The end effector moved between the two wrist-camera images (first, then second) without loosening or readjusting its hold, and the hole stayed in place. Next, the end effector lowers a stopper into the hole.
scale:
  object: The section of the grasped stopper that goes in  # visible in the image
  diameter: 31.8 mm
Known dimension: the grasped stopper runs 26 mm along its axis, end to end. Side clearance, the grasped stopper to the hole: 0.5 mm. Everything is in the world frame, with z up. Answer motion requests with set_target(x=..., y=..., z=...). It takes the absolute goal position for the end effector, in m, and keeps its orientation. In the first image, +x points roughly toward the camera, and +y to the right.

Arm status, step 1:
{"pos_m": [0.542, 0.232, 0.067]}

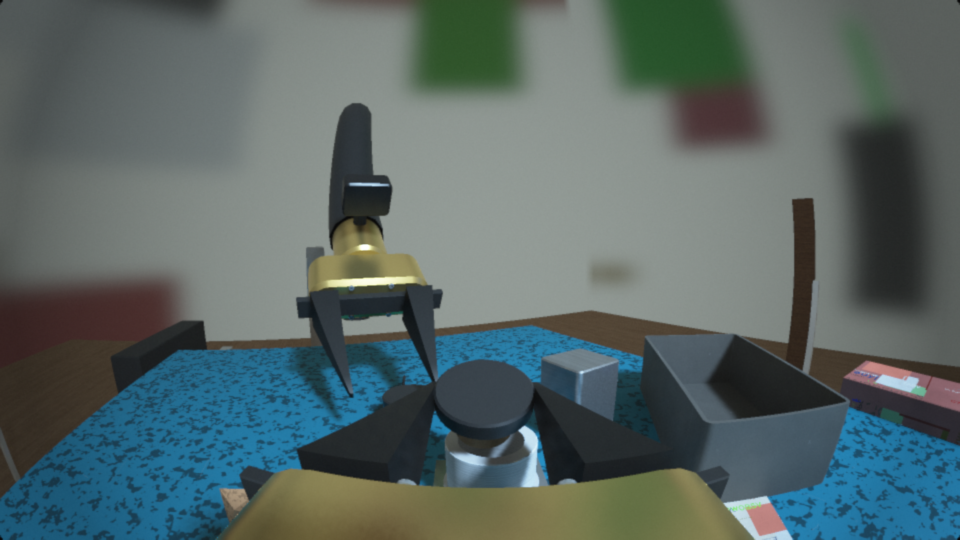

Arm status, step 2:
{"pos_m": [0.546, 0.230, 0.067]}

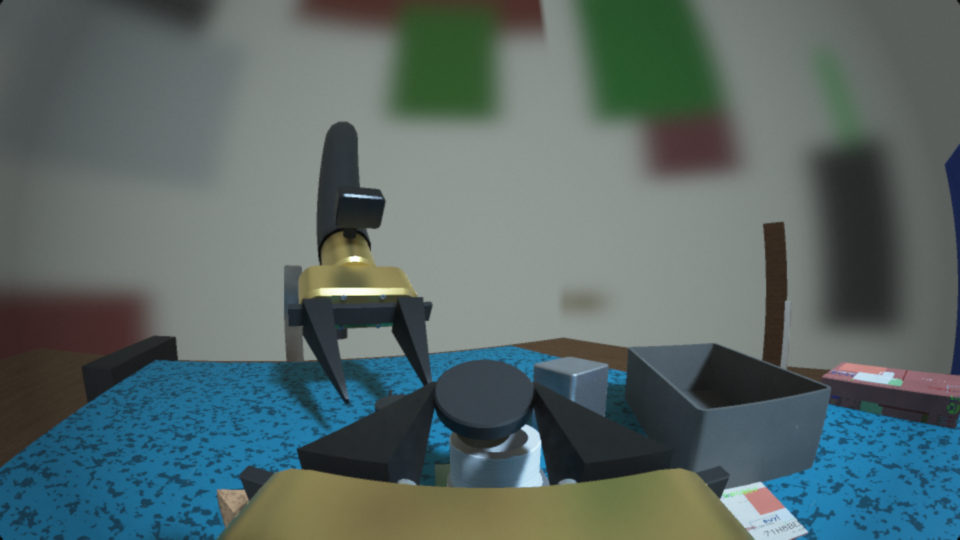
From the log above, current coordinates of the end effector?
[0.546, 0.230, 0.067]
